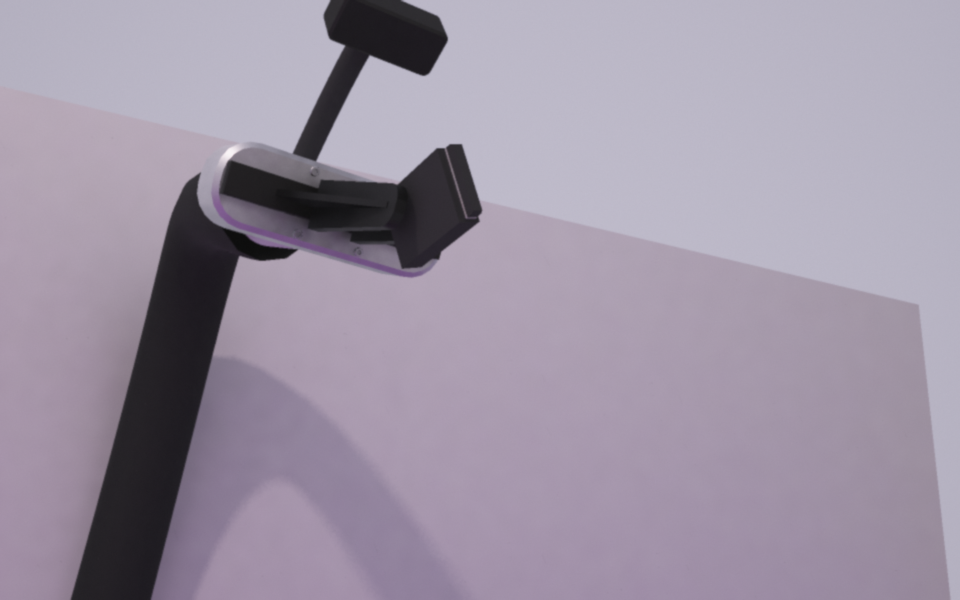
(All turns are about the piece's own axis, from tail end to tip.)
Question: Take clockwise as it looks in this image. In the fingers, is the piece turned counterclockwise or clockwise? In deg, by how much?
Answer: Counterclockwise, 20.4°
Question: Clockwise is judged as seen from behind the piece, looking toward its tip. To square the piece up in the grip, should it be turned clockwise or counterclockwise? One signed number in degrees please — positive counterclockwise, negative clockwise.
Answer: 20.4
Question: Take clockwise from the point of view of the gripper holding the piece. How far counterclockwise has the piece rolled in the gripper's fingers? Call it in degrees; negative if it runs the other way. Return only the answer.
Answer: -20.4
